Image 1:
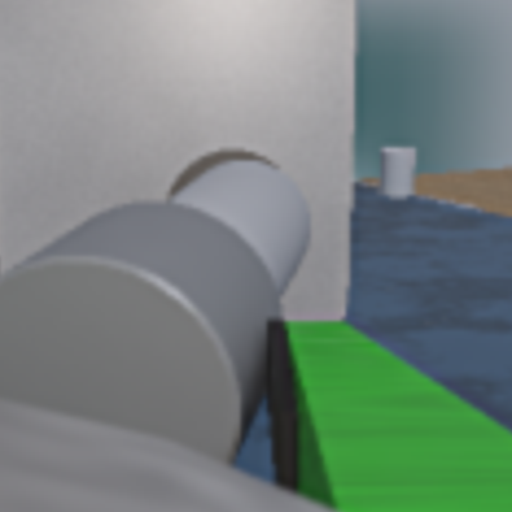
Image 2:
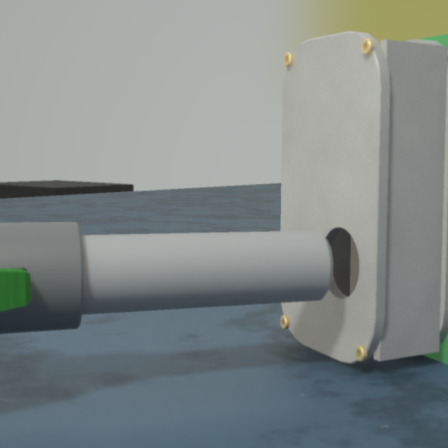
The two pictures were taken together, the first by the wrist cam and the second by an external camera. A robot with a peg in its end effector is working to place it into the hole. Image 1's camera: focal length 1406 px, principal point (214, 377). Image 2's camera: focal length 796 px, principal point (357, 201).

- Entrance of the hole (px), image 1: (232, 216)
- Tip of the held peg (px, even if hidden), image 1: (246, 224)
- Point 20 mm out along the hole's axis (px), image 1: (232, 239)
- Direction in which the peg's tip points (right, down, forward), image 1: [0.16, -0.27, 0.95]
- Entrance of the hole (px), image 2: (339, 262)
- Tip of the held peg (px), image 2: (321, 265)
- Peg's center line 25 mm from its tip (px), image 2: (238, 268)
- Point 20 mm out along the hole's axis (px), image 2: (280, 267)
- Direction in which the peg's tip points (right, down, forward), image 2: [0.91, 0.00, 0.42]
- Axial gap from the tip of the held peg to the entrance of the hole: 8 mm
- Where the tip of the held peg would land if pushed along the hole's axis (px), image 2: (343, 263)
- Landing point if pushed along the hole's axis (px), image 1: (245, 216)

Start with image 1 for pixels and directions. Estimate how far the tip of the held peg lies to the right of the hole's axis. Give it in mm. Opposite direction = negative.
2

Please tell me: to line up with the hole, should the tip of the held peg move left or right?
Left

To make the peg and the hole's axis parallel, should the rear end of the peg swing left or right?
Right

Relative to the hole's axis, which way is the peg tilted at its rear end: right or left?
Left
